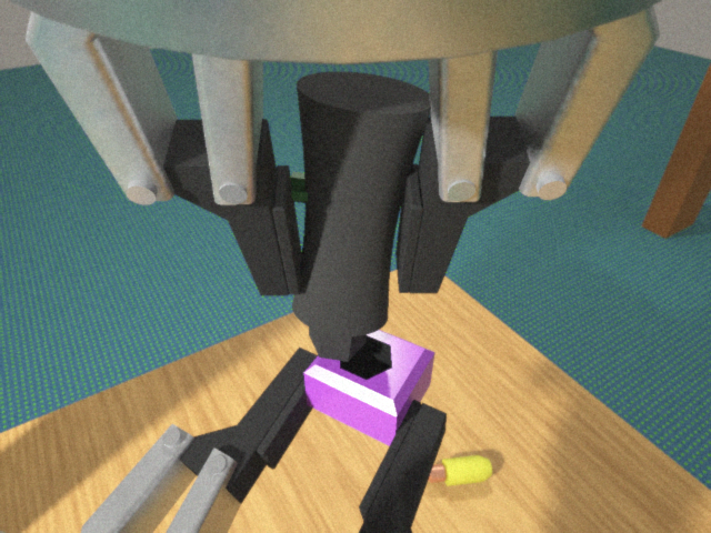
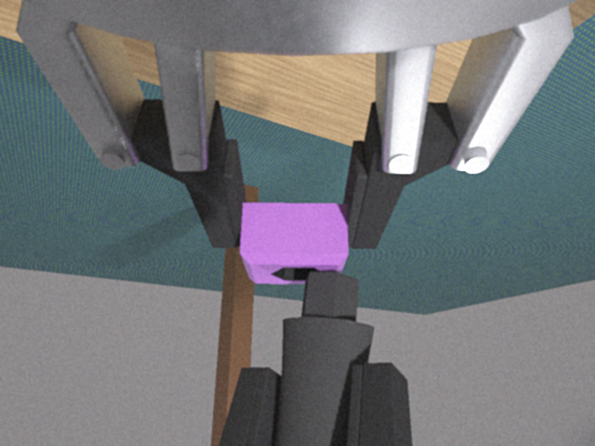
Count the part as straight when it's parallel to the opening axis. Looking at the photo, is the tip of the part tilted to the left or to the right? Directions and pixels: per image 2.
To the right.
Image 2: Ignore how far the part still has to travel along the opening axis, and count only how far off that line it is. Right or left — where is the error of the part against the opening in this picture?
Right
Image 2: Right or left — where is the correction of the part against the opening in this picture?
Left
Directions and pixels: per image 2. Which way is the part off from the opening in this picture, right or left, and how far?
Right, 8.9 mm
